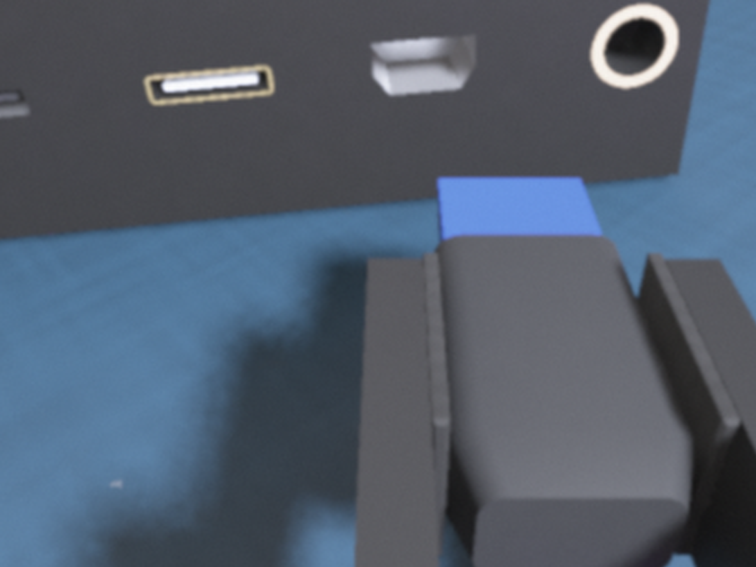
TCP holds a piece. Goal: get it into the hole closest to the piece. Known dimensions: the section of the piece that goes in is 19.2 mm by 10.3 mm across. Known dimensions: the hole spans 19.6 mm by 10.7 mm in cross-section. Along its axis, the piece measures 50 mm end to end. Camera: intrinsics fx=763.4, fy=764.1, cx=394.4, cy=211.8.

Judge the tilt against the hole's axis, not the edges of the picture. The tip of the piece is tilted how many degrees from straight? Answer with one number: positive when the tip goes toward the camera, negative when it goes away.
-2°

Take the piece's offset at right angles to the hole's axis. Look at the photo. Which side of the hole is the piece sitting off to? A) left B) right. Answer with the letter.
B

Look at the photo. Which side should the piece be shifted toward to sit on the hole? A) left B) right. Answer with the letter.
A

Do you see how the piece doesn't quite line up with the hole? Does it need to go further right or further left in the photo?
It needs to go further left.

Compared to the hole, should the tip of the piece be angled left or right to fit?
Left.

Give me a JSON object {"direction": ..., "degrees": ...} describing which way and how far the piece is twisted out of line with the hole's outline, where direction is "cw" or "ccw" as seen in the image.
{"direction": "cw", "degrees": 3}

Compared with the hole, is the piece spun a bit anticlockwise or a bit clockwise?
clockwise
